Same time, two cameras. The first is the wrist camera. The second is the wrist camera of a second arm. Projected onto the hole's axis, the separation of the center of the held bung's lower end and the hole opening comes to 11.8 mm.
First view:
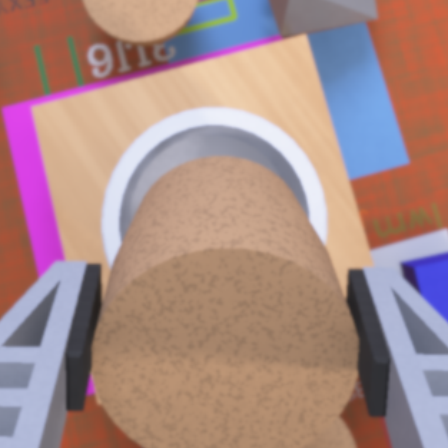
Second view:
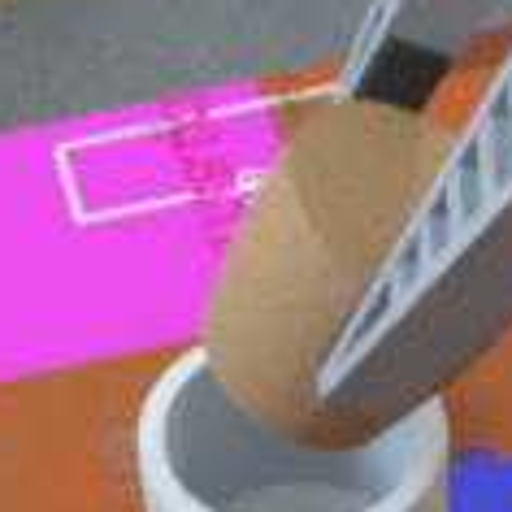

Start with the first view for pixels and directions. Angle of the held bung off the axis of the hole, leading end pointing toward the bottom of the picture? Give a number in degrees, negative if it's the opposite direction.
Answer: -31

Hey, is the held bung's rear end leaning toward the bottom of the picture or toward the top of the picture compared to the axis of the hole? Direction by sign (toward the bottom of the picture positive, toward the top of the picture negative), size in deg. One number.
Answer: 31

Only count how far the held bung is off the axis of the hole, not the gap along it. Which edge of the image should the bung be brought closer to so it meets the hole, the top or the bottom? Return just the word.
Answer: top

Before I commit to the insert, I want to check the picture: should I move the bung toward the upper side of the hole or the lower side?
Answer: Move it toward the upper side in the picture.

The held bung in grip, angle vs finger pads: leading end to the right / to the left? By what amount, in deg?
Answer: 1° left

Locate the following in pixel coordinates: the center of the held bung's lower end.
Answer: (219, 230)

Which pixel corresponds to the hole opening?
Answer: (214, 221)

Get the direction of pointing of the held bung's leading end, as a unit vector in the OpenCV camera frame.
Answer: [-0.02, -0.32, 0.95]

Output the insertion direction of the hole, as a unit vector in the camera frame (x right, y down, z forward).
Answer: [-0.02, 0.22, 0.98]

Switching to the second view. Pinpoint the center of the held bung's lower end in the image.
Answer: (296, 362)

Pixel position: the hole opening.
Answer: (291, 429)

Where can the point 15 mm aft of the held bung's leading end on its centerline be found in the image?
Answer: (356, 287)

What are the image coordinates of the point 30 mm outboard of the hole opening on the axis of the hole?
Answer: (279, 260)

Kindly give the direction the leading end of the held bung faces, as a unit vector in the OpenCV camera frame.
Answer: [-0.42, 0.66, 0.62]

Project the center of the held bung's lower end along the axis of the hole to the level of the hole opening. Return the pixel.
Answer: (300, 427)

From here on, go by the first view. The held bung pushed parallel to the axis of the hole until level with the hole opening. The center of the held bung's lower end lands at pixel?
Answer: (217, 228)
